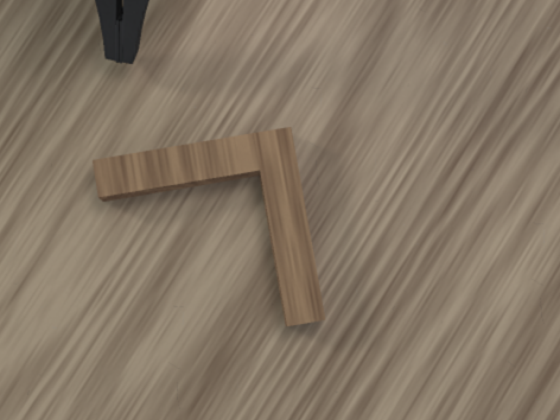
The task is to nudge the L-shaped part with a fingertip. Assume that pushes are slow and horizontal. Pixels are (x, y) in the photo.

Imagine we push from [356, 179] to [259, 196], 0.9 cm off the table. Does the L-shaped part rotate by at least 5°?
No.
